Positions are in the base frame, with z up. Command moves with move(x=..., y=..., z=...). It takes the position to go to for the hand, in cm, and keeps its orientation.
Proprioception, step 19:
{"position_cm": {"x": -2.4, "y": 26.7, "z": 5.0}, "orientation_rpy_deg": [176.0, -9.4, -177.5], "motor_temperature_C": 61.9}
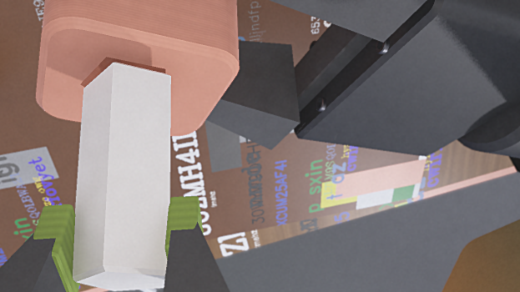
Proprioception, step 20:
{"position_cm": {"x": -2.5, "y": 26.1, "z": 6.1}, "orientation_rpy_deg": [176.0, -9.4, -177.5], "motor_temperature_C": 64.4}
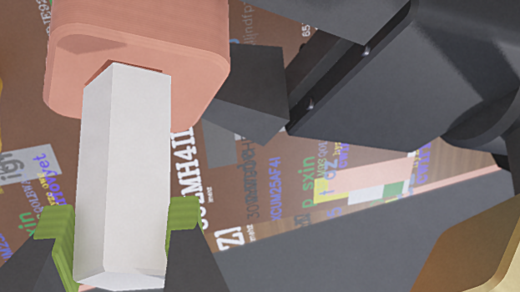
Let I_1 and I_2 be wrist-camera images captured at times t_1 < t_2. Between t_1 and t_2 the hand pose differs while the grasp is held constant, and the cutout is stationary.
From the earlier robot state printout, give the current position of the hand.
{"x": -2.5, "y": 26.1, "z": 6.1}

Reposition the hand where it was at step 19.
move(x=-2.4, y=26.7, z=5.0)

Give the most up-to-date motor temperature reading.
64.4 C
